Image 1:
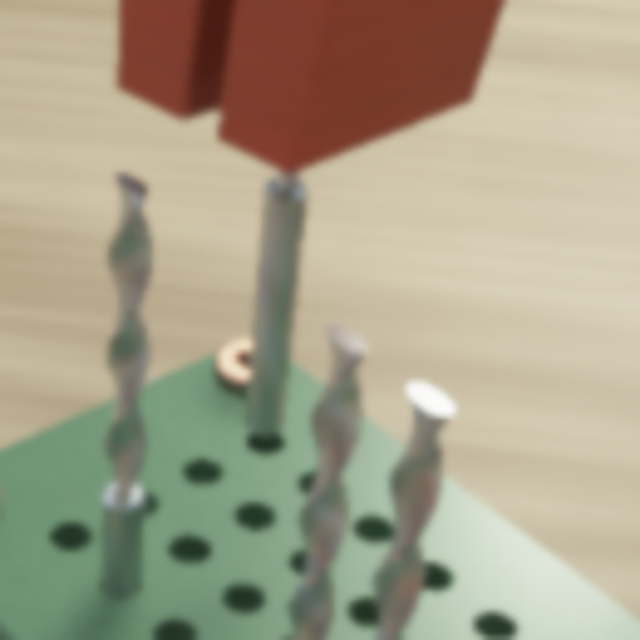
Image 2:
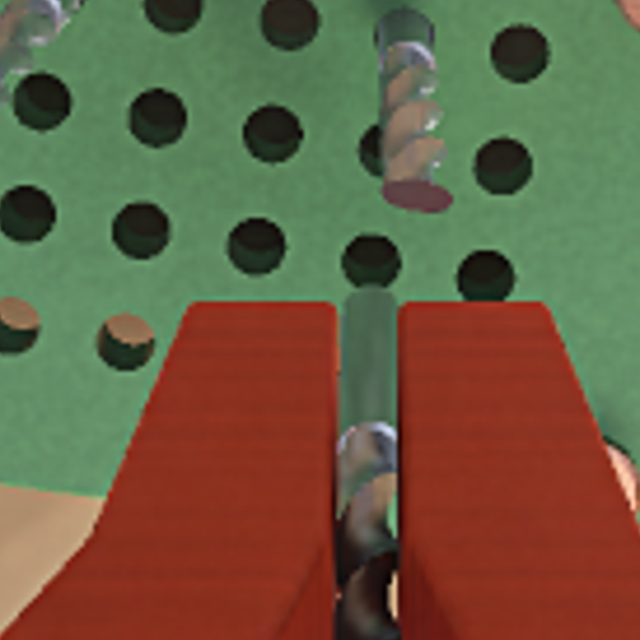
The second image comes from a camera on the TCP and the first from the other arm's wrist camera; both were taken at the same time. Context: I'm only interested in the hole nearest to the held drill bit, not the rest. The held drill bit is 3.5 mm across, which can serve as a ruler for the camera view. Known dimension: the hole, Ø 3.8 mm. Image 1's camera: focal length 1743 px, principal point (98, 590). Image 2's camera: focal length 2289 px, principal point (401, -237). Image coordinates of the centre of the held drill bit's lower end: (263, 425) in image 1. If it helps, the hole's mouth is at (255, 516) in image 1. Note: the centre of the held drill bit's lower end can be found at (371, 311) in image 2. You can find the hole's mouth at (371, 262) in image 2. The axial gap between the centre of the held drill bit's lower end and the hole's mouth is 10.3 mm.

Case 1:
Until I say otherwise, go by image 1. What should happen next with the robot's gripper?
It's lined up and straight, so push it straight in.
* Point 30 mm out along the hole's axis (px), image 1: (283, 225)
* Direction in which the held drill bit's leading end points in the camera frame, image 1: [-0.01, 0.71, 0.70]
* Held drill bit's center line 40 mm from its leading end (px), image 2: (371, 604)
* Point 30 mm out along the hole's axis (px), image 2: (371, 431)
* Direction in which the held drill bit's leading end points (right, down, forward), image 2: [-0.01, -0.07, 1.00]
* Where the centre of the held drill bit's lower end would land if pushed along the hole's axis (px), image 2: (371, 261)
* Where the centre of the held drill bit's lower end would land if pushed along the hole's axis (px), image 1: (254, 516)
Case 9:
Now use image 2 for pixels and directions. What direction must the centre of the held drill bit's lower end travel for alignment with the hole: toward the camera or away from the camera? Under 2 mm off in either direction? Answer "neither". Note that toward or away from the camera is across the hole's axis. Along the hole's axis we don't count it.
neither
